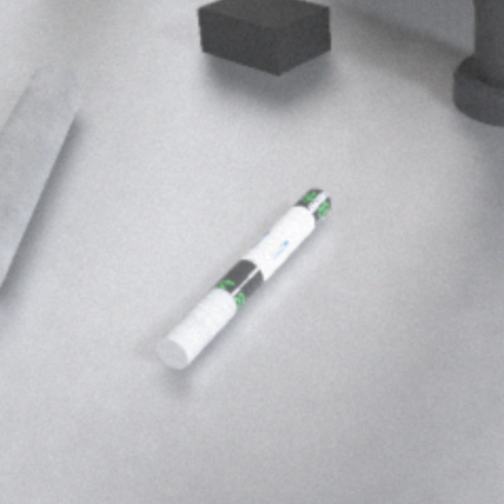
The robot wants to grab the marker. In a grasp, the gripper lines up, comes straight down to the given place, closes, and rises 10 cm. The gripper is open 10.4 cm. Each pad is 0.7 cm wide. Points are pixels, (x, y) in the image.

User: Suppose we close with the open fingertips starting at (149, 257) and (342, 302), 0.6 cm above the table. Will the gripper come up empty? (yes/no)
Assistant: no
